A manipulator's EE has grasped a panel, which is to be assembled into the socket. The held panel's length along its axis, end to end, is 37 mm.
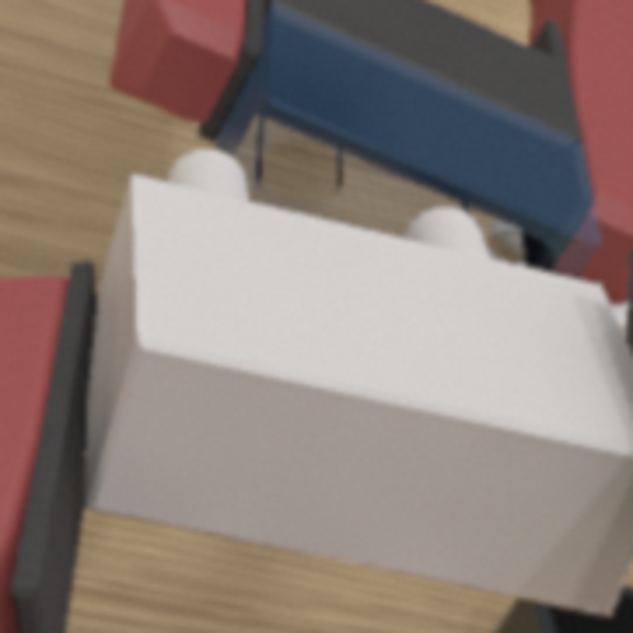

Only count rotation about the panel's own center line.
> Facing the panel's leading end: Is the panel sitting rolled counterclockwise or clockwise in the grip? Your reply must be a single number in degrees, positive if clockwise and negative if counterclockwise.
-19
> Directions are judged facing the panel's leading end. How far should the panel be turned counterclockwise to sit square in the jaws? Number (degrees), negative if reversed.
-19
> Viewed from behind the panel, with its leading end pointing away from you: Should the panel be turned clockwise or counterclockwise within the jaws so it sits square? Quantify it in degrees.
counterclockwise, 19 degrees
